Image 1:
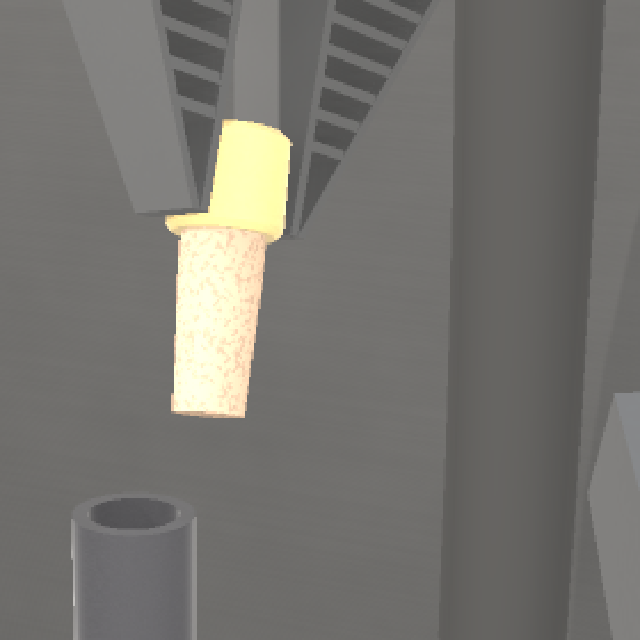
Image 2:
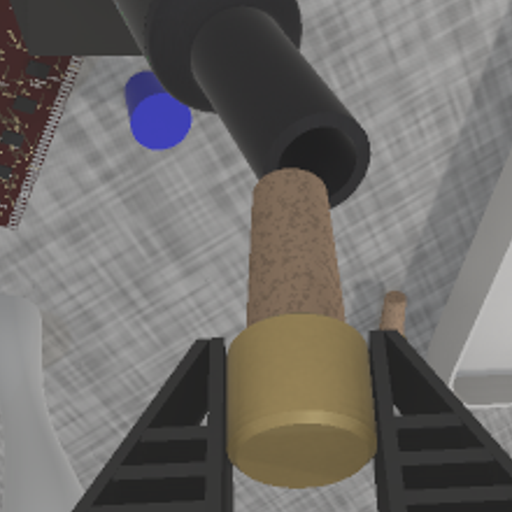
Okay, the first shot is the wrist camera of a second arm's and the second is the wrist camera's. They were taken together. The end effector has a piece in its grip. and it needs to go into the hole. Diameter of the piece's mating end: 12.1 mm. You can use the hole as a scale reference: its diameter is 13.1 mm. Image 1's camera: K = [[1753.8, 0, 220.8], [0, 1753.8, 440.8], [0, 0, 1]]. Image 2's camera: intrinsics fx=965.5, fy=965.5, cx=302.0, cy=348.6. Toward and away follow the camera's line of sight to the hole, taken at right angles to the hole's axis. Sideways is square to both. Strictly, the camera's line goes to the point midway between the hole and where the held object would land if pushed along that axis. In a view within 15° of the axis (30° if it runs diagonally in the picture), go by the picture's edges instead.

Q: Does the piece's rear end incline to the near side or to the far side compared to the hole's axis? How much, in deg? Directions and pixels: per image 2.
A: 3 degrees to the far side
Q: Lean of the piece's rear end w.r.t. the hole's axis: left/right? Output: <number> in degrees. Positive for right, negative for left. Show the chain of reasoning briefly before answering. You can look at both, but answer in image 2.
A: Leading end at [289, 195]
30 mm back along its center line: [298, 378]
If it were straight, that would be at [377, 331]
The difference has a component of 93.2 px left
At about 8.53 px/mm, that's 93.2 / 8.53 = 10.9 mm
Its rear end leans asin(10.9 / 30) = 21° that way, so its leading end points right
So: -21
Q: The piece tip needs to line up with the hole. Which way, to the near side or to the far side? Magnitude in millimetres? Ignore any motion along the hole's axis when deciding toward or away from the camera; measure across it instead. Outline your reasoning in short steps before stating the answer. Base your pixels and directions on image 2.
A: Image 2: leading end at [289, 195], hole at [317, 165]
Image 1: leading end at [208, 414], hole at [133, 513]
Let g be the gap along the axis, d the offset away from image 2's camera, and s the offset to the right in image 2
s ≈ -5.7 mm
In image 2 it looks 1.1 mm out along the axis: 0.61 g + 0.79 d + 0.02 s = 1.1
In image 1 it looks 13.8 mm out along the axis: 0.94 g + 0.14 d - 0.32 s = 13.8
Solving: g = 14.1 mm, d = -9.4 mm
So: 9.4 mm to the far side
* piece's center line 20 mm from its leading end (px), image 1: [220, 275]
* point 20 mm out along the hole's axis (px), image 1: [131, 378]
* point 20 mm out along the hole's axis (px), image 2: [368, 237]
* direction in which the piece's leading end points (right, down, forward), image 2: [-0.04, -0.82, 0.58]
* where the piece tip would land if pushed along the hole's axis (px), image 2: [257, 145]
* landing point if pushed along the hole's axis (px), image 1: [208, 508]
